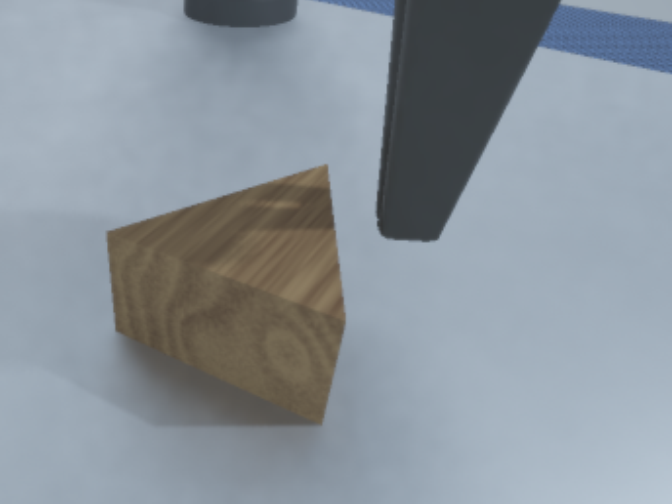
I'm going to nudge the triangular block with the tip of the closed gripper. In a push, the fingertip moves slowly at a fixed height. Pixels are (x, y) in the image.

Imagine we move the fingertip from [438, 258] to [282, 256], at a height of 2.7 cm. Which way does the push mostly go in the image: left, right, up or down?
left

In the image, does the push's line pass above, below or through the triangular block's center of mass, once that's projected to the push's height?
Through it

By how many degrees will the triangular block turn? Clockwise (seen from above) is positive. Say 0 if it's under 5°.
0
